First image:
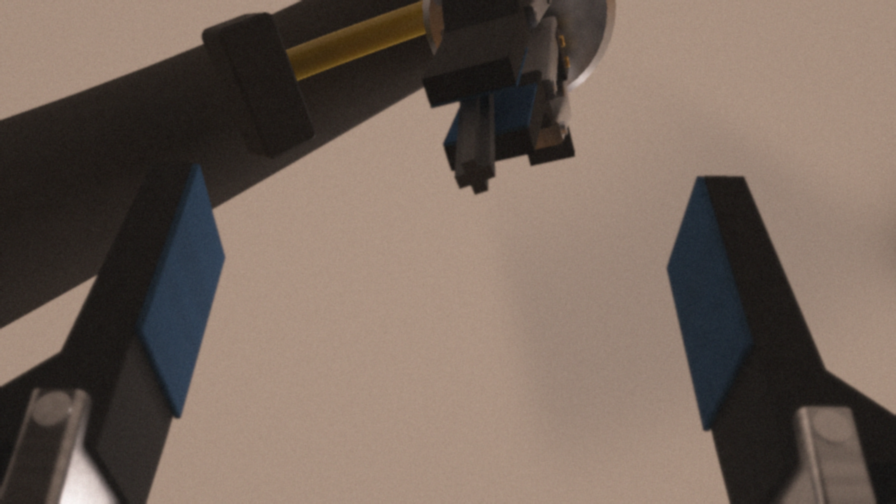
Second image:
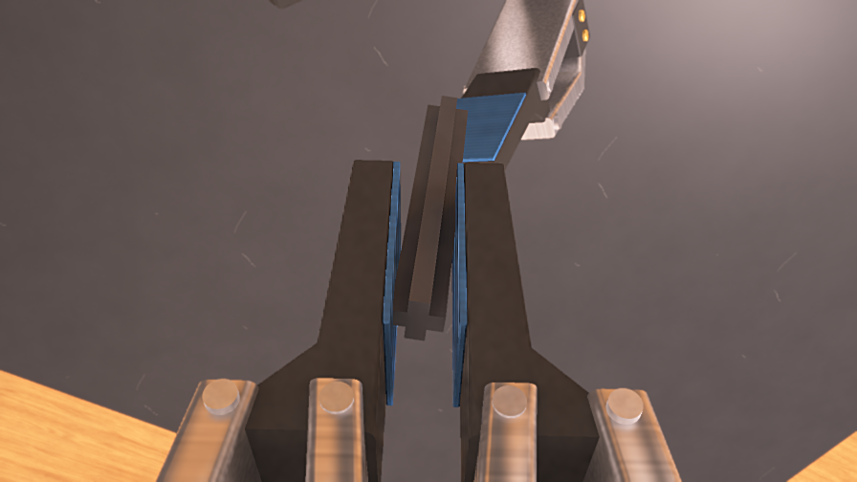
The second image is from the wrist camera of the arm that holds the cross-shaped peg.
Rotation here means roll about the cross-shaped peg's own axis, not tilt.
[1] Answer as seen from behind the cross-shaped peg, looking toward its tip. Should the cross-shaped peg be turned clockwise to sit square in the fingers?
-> No
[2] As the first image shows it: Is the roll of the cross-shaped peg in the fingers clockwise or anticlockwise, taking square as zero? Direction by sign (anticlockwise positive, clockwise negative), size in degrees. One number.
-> 5.0
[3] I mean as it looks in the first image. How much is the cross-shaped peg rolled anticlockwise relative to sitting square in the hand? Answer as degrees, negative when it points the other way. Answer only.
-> 5.0
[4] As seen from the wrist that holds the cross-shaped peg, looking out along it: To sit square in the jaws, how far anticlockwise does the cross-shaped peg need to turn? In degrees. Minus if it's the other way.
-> 5.0
